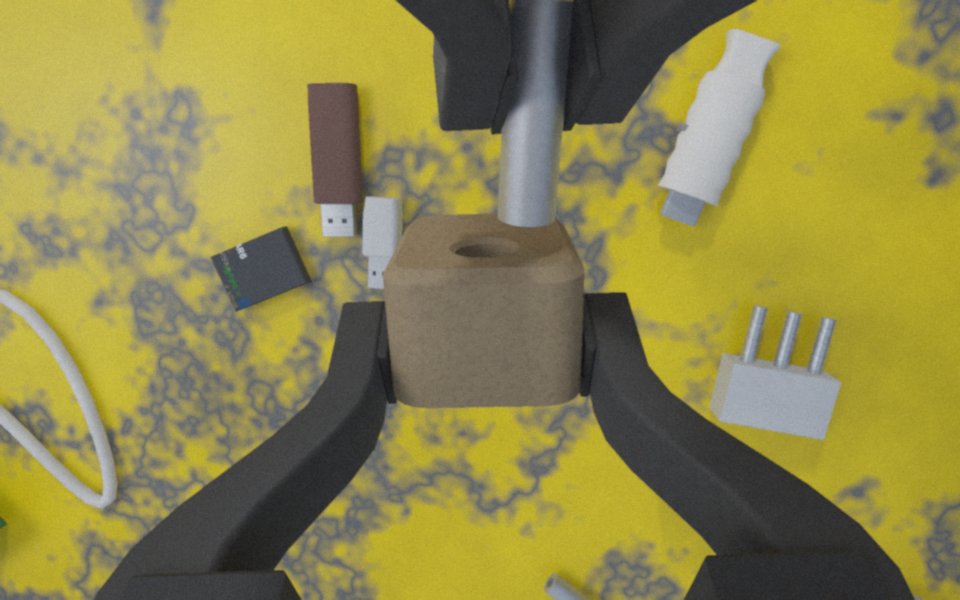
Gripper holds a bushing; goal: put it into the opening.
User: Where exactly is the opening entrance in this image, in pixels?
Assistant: [484, 247]
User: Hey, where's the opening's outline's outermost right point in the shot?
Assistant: [514, 246]
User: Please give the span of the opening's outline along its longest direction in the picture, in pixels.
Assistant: 60 px
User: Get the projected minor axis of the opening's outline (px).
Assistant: 17 px
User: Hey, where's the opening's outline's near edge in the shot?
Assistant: [483, 255]
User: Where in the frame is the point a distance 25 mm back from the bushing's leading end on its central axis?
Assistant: [537, 33]
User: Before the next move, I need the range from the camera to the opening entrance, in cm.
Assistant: 9.4 cm
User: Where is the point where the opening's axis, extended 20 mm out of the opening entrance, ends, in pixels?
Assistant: [480, 115]
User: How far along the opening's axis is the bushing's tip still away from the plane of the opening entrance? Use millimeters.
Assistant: 6 mm
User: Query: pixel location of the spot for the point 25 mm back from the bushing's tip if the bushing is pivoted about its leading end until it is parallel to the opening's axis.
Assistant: [526, 34]
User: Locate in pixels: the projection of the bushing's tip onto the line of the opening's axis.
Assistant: [483, 212]
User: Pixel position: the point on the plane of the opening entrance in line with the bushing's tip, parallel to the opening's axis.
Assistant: [526, 253]
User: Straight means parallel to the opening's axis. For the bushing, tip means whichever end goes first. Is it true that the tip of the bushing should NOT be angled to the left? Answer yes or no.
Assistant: yes
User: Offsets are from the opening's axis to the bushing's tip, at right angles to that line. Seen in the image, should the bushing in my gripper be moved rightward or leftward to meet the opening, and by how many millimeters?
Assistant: Leftward, 7 mm
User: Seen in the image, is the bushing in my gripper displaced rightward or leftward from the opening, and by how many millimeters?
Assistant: Rightward, 7 mm
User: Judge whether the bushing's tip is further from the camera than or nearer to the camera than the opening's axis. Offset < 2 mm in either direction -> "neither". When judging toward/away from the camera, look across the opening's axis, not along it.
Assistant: Nearer
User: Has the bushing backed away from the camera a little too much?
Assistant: No
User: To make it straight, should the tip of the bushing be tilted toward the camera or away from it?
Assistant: The tip should be tilted 3.6° toward the camera.
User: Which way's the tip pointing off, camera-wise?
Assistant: Away from the camera.
